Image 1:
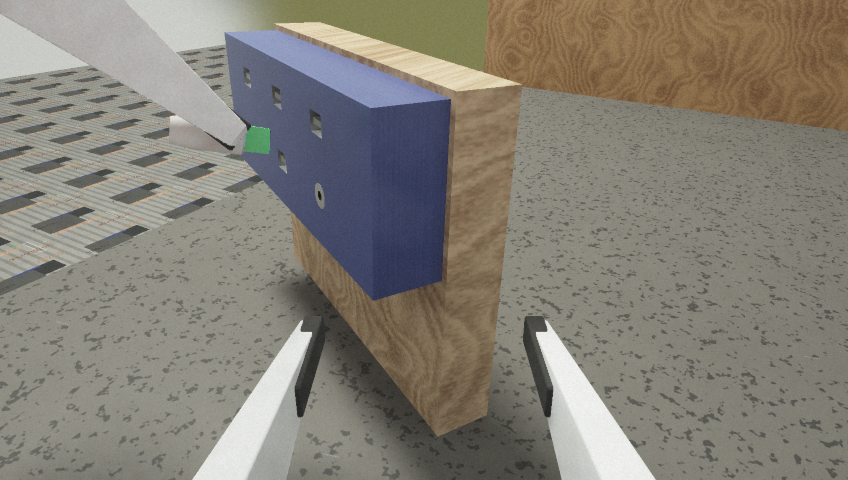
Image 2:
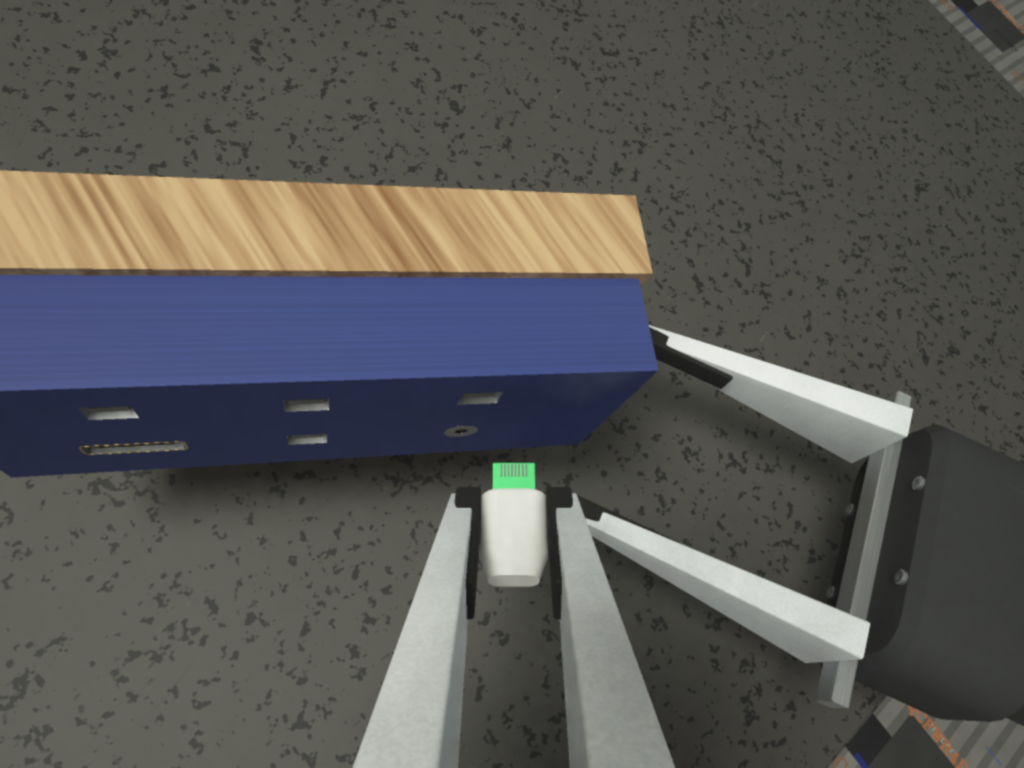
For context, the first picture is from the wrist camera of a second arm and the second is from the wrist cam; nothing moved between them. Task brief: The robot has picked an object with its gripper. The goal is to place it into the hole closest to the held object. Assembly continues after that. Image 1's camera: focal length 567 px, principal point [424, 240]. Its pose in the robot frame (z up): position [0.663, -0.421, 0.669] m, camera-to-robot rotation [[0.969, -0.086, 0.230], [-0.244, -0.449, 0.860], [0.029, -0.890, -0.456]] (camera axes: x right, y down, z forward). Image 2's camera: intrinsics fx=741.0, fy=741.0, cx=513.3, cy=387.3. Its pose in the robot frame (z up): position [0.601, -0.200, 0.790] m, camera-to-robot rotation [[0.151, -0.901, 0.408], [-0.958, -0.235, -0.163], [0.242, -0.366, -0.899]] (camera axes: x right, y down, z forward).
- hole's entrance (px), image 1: [315, 123]
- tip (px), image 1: [267, 140]
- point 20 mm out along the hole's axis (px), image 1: [258, 130]
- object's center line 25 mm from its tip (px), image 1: [184, 130]
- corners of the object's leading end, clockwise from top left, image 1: [266, 128], [271, 129], [269, 154], [264, 152]
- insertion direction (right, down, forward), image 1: [0.86, -0.21, 0.47]
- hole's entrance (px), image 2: [479, 398]
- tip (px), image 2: [513, 470]
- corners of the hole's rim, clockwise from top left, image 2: [462, 393], [503, 391], [496, 402], [457, 404]
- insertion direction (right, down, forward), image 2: [-0.13, -0.93, 0.34]
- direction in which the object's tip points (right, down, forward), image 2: [0.00, -0.82, 0.57]
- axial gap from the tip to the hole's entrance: 19.2 mm
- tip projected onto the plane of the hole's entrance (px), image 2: [504, 399]
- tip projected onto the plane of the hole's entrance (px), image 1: [323, 133]
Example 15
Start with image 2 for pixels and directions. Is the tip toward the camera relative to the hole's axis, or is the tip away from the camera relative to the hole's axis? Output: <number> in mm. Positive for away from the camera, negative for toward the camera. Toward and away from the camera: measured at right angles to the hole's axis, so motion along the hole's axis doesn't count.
3.5
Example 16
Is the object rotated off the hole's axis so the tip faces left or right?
right
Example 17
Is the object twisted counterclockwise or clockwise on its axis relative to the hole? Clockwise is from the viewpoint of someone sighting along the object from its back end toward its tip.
counterclockwise
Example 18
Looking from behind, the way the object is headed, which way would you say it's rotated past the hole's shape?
Counterclockwise.
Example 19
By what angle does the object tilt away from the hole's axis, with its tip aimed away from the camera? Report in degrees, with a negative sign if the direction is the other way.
14
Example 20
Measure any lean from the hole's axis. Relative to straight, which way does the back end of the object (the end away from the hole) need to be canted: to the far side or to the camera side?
Far side
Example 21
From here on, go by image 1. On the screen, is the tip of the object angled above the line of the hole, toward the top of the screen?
No
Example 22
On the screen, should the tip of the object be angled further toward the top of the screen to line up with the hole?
Yes
